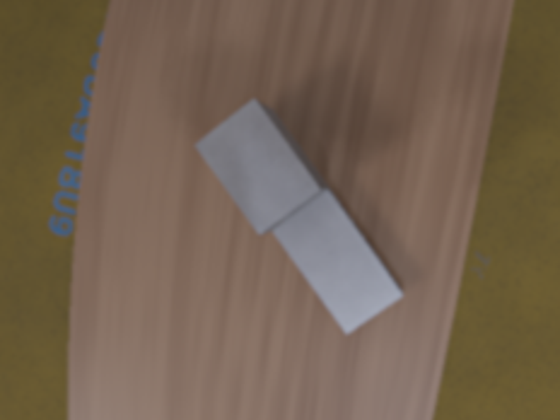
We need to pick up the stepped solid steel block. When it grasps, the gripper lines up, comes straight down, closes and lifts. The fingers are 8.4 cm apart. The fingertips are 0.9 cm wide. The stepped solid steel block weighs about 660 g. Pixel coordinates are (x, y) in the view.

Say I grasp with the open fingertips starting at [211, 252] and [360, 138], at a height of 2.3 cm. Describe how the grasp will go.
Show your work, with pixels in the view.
Way in: clear.
The fingers overlap it by 1.5 cm from their tips.
Width at the pads: 3.2 cm
Once gripped, the pads press on it head-on.
Weight: about 660 g
Center of mass: [286, 194], 0.1 cm horizontally from the middle of where it's gripped
The pads can hold that.
Answer: It's held firmly, and lifts cleanly.
